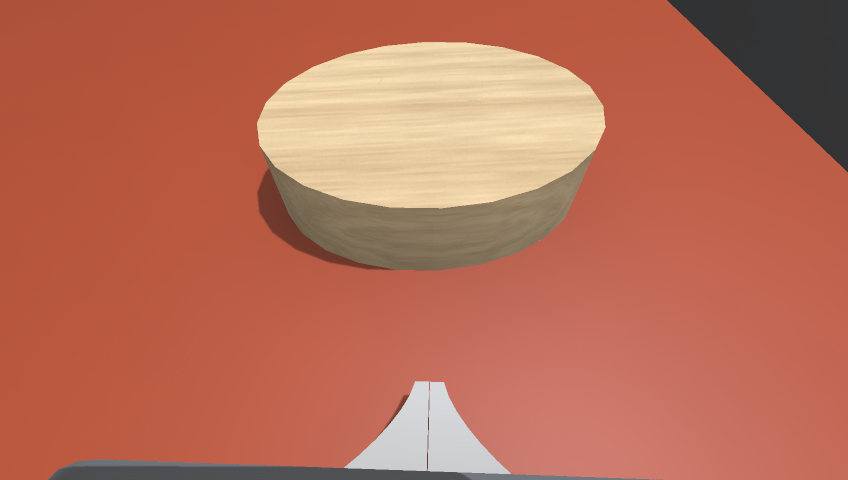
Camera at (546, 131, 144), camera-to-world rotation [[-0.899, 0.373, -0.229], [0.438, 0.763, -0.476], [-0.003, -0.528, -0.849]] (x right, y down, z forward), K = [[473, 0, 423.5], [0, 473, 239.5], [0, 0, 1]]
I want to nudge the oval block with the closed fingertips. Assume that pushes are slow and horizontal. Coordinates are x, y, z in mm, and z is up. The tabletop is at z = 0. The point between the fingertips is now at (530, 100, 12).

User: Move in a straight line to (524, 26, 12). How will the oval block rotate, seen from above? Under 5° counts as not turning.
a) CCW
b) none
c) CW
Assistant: c

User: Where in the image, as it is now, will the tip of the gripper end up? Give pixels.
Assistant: (348, 189)

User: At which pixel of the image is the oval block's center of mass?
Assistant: (431, 153)

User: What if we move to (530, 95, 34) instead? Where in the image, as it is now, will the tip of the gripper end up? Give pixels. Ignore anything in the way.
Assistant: (420, 344)

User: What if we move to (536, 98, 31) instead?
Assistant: (401, 369)

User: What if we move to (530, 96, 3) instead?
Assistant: (423, 383)

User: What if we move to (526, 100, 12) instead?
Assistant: (442, 382)
